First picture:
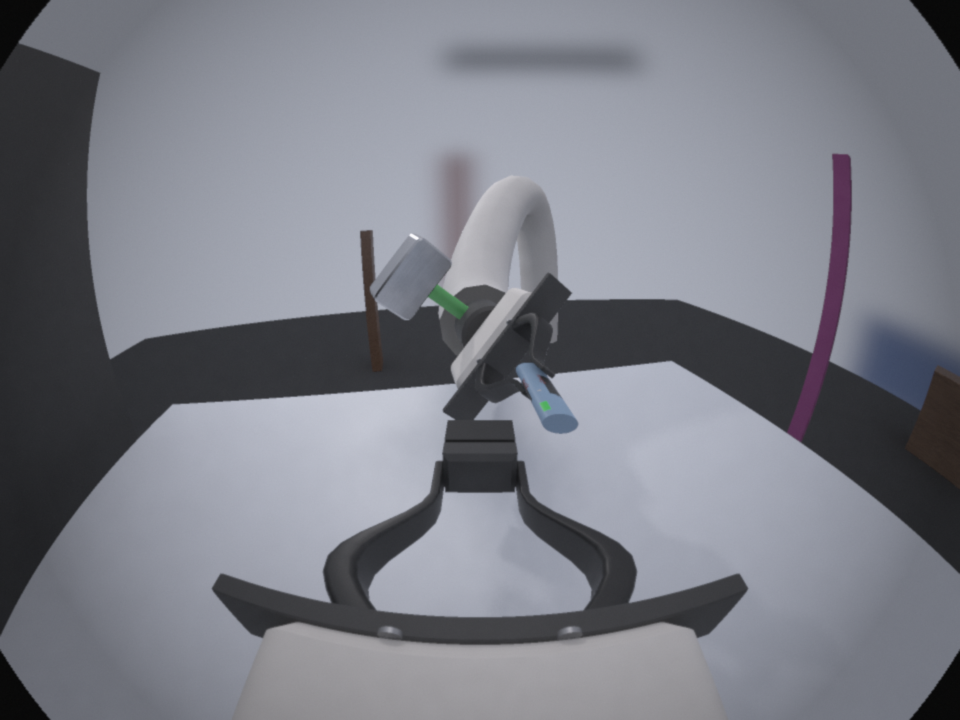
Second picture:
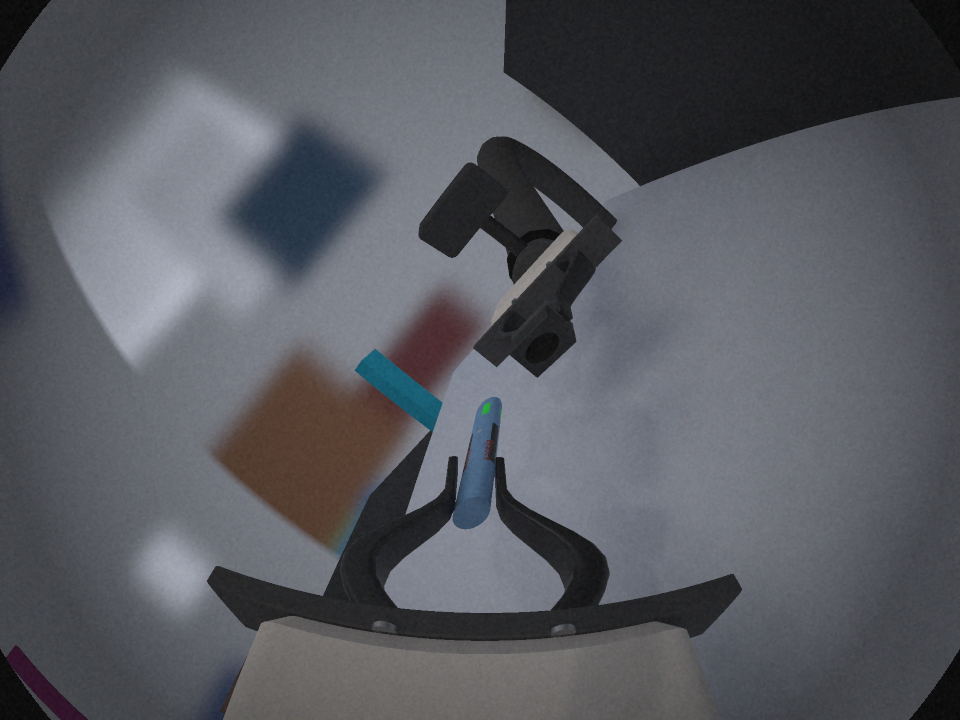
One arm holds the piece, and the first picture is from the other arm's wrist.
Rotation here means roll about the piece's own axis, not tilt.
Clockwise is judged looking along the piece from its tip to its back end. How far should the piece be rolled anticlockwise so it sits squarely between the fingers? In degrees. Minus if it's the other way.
-26
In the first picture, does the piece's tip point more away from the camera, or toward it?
toward
